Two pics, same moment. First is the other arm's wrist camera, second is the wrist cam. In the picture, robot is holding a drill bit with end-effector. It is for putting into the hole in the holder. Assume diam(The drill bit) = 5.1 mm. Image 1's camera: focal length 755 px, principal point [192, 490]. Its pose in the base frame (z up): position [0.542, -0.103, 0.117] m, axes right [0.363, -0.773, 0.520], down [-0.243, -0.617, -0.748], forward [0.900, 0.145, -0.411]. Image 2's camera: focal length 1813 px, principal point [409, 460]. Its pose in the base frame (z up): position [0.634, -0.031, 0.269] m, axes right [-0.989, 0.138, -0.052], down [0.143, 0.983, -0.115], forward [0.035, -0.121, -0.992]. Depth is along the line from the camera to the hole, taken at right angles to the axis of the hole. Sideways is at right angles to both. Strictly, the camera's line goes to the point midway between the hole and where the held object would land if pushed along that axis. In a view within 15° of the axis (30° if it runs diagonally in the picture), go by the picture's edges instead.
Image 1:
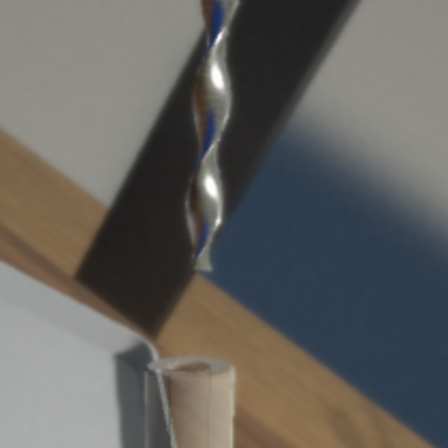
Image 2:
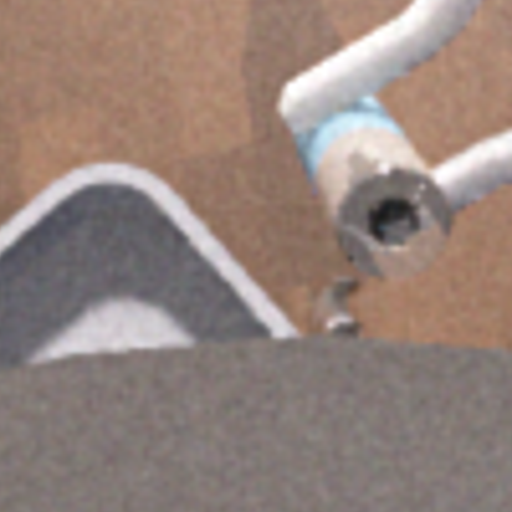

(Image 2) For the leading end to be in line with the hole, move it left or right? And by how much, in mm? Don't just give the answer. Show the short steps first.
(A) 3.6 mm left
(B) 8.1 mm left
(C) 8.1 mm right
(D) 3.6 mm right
Leading end at [335, 287], hole at [394, 224]
Gap along the axis ≈ 11.7 mm
Pushed straight in, it lands at [322, 254]
Its miss has a component of 78.7 px left
Scale that way ≈ 9.7 px/mm
Offset = 78.7 / 9.7 = 8.1 mm
Answer: C
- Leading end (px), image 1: [199, 269]
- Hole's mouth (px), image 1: [189, 366]
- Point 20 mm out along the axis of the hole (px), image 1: [191, 210]
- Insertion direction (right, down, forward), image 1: [-0.01, 0.92, 0.40]
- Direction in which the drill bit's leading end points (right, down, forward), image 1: [-0.07, 0.95, 0.30]
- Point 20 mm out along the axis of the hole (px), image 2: [427, 278]
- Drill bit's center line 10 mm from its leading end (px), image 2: [335, 318]
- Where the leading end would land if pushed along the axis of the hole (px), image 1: [198, 352]
